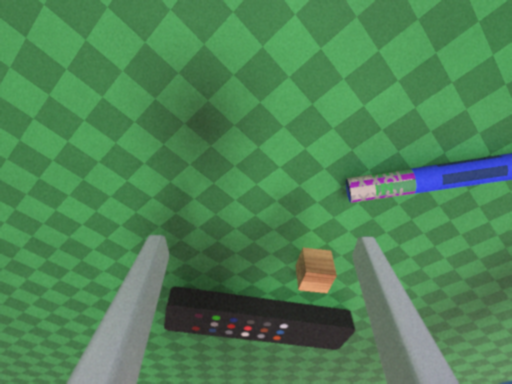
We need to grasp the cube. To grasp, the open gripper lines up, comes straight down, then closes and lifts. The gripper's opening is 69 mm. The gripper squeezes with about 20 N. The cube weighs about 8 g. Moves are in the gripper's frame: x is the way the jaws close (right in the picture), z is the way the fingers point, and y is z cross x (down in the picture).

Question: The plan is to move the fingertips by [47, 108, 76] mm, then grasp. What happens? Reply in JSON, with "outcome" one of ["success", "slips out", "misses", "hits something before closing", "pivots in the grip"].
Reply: {"outcome": "success"}

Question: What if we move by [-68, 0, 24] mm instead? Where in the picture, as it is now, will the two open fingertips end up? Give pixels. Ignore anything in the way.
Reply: [19, 200] and [181, 201]

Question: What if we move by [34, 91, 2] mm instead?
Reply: [257, 350] and [381, 351]

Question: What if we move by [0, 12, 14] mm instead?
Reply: [179, 238] and [341, 239]

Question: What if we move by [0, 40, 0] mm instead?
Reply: [182, 304] and [336, 305]

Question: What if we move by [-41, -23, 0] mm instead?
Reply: [25, 196] and [241, 198]
